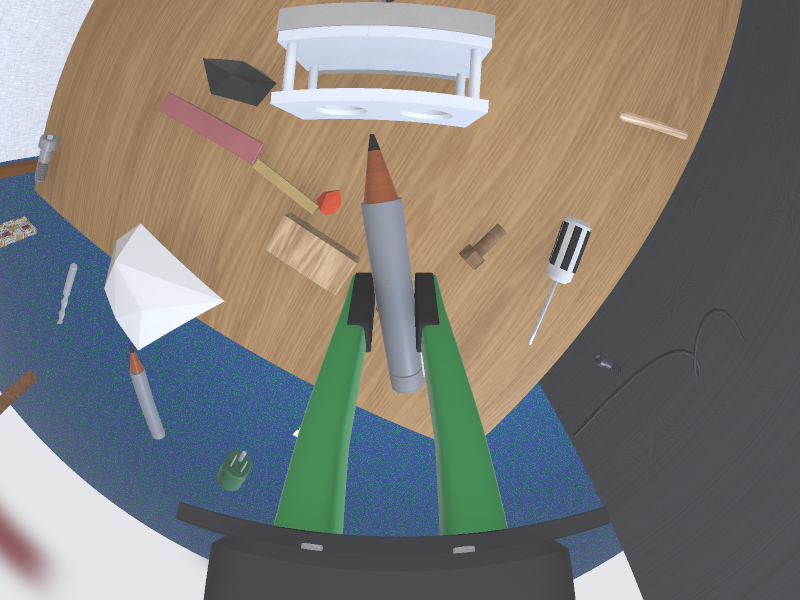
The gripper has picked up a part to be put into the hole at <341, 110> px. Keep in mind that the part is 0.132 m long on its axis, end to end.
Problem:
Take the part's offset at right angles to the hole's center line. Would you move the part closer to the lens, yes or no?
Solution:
No
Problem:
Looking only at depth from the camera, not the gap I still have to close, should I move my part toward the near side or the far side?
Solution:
Toward the far side.
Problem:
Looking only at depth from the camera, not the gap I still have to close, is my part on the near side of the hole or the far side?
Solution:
It's on the near side.
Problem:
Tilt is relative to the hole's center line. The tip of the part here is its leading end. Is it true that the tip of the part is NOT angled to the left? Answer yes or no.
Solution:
no
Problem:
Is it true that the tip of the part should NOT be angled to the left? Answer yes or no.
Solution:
yes
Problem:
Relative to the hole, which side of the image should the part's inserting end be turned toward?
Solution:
Right
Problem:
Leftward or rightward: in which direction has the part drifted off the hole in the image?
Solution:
Rightward
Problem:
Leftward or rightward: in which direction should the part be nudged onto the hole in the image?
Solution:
Leftward
